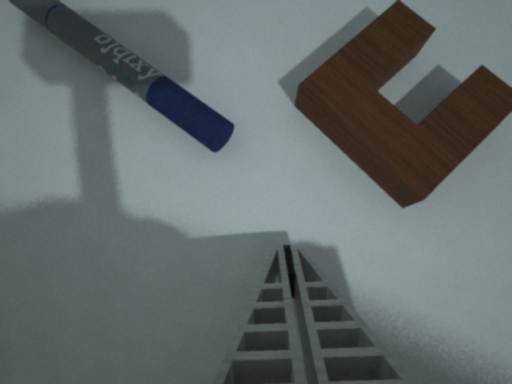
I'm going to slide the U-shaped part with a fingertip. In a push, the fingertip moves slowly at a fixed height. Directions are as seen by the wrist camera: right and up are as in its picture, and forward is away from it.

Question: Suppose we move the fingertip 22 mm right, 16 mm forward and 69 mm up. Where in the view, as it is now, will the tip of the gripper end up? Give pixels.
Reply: (330, 104)

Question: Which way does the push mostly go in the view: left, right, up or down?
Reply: up

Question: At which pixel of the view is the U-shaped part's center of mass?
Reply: (395, 107)

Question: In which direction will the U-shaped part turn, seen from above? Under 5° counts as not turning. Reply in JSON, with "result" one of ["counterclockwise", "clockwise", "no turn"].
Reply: {"result": "clockwise"}
